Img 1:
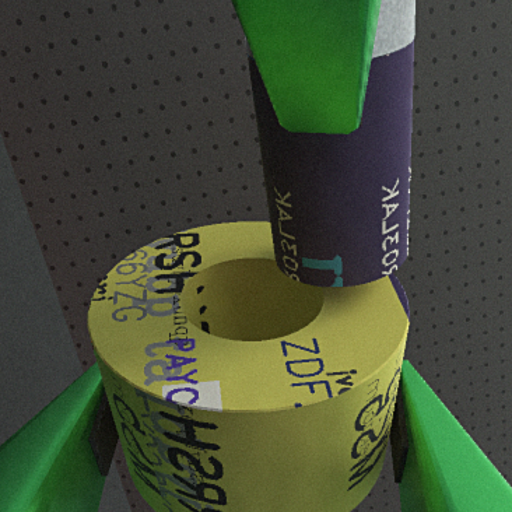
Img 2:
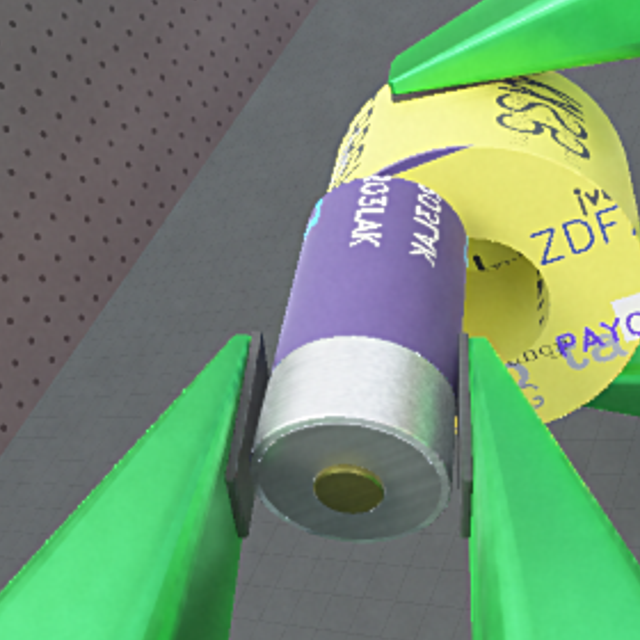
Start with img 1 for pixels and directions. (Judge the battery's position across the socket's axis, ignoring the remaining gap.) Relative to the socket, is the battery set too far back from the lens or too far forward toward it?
Too far back from the lens, 10.1 mm.
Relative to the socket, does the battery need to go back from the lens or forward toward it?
Forward toward the lens, 10.1 mm.
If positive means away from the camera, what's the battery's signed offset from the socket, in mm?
+10.1 mm
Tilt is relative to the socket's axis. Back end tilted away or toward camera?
away
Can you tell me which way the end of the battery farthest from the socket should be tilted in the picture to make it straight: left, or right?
Right
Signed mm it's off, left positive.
-16.9 mm
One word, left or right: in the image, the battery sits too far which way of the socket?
right
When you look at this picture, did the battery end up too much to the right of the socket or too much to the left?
right
